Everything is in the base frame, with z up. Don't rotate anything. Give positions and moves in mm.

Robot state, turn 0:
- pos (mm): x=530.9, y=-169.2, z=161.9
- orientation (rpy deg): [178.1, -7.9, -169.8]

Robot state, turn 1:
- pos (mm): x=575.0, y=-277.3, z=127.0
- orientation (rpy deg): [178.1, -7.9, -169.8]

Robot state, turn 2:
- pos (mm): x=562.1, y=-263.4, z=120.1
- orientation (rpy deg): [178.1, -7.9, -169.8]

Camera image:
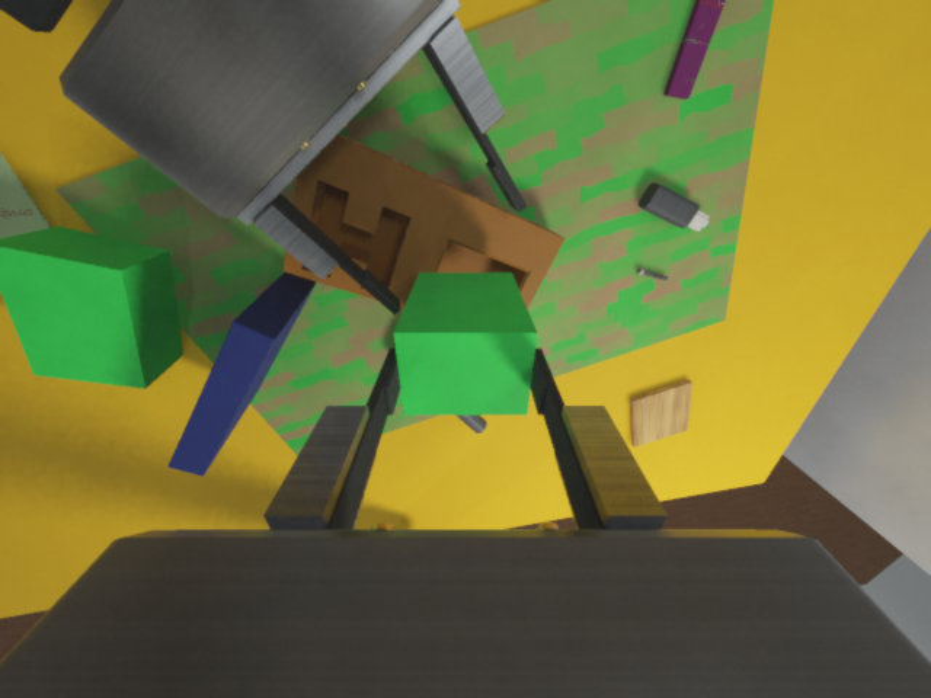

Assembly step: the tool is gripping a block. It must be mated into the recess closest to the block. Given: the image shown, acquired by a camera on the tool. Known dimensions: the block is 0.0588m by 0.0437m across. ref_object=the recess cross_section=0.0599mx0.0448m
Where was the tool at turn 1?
x=575.0, y=-277.3, z=127.0
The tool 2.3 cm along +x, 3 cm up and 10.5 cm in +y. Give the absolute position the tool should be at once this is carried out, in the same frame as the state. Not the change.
x=585.1, y=-158.4, z=150.1
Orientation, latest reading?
[178.1, -7.9, -169.8]
